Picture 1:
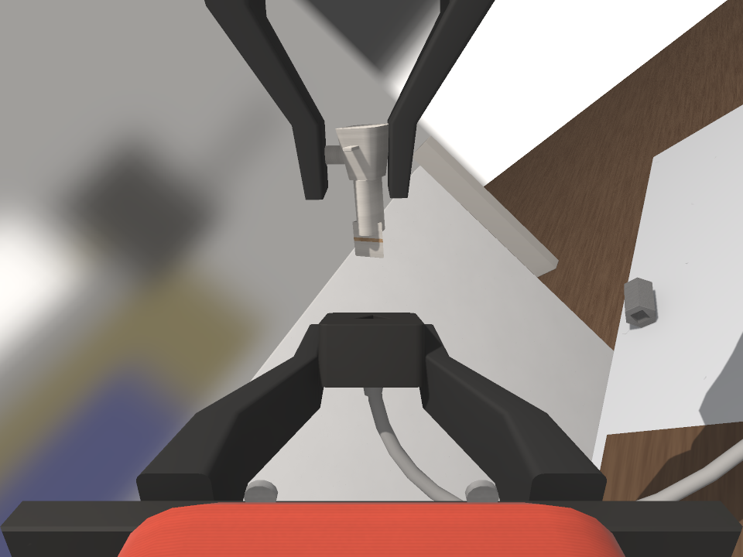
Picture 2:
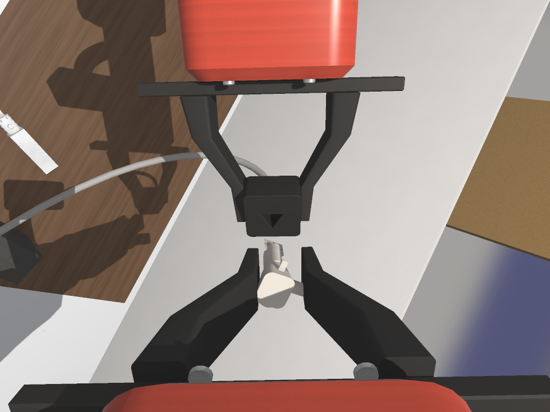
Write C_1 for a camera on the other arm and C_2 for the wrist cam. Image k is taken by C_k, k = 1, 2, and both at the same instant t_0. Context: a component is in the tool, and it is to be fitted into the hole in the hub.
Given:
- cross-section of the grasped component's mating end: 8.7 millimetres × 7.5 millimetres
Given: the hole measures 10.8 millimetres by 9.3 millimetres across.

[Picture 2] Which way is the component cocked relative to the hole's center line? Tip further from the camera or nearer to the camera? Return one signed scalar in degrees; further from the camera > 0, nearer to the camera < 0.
20
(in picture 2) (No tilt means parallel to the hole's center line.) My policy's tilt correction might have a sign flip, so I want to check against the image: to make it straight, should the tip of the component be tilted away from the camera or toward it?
The tip should be tilted toward the camera.
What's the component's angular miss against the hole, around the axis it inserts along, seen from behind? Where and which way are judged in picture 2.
25 degrees clockwise
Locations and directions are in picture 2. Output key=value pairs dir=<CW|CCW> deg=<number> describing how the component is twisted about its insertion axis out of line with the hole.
dir=CW deg=25
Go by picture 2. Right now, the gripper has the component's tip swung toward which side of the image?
Left
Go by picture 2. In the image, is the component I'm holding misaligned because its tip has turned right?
No
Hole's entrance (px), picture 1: (373, 317)
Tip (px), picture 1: (373, 254)
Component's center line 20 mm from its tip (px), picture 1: (368, 183)
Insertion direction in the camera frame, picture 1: [0.00, 1.00, 0.04]
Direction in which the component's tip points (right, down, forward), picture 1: [0.07, 0.93, 0.37]
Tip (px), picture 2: (271, 246)
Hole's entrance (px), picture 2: (271, 219)
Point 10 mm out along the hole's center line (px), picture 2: (271, 233)
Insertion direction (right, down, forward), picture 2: [0.01, -0.64, 0.76]
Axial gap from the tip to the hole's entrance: 18 mm
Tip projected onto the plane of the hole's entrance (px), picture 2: (271, 219)
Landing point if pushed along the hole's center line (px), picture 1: (373, 317)
